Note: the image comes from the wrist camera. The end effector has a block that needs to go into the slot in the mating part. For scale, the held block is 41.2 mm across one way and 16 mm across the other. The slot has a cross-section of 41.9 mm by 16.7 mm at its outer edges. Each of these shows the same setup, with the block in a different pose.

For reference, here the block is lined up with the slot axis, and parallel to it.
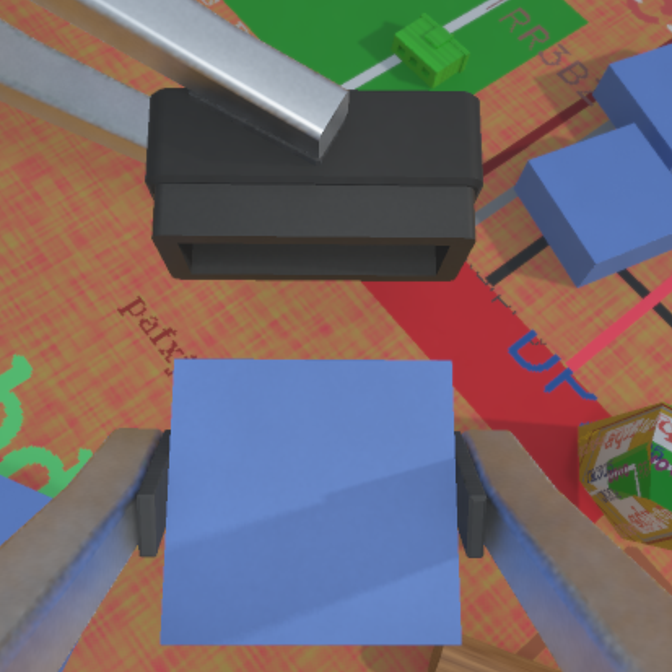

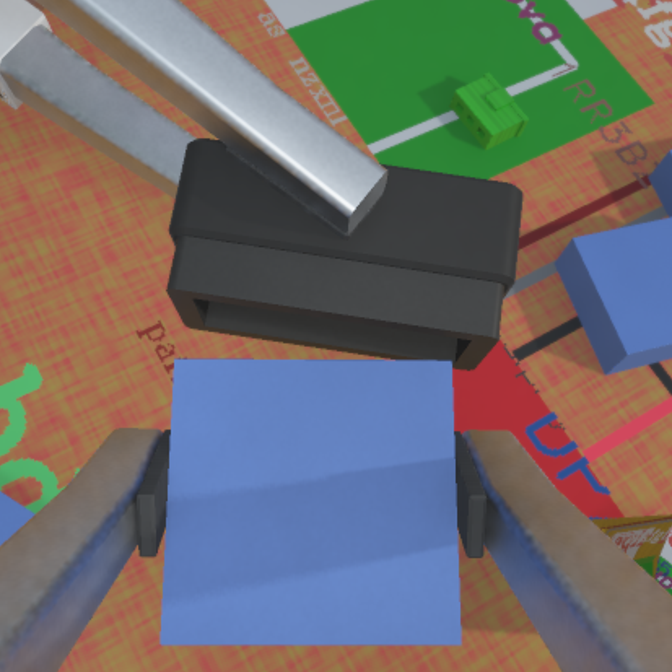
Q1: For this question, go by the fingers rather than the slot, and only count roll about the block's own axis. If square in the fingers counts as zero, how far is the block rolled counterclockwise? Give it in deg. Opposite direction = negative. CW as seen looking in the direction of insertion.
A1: 0.0

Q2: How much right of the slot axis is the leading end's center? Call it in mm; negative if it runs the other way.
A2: -1.7

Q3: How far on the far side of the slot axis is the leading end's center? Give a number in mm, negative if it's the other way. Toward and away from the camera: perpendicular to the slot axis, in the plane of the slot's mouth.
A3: 1.9

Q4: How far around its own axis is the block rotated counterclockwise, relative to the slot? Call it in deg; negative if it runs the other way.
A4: 0.0

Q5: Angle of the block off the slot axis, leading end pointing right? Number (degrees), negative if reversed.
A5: -8.5
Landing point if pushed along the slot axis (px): (318, 333)
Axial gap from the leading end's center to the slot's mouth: 5.8 mm
